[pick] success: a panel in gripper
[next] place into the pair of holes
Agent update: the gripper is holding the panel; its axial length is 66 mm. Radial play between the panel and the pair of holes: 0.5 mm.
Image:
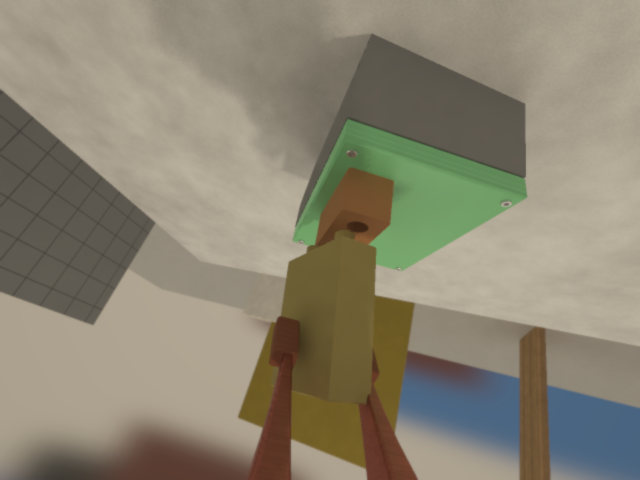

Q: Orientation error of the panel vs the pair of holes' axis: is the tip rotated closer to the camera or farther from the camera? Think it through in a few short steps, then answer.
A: If it were straight, the panel would be seen about 64° from end-on
It's seen about 68° from end-on
Its tail end leans 68 - 64 = 4° farther from the camera, so its tip points closer to the camera
Answer: closer
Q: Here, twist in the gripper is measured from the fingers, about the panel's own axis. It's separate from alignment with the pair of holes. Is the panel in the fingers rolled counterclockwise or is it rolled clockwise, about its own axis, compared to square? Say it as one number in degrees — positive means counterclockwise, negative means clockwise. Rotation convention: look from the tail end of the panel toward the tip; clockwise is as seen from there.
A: -17
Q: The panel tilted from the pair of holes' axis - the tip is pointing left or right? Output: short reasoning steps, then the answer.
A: Tip at (329, 241)
50 mm back along its center line: (318, 351)
If it were straight, that would be at (309, 349)
The difference has a component of 8.5 px right
At about 2.43 px/mm, that's 8.5 / 2.43 = 3.5 mm
Its tail end leans asin(3.5 / 50) = 4° that way, so its tip points left
Answer: left
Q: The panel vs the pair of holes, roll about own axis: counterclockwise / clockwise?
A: clockwise
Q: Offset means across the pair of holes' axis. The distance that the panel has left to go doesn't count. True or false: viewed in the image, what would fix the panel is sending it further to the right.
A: True
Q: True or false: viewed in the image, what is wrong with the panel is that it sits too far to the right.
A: False
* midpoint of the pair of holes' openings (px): (347, 238)
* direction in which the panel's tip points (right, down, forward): [0.12, -0.92, 0.37]
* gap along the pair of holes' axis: 2.8 mm
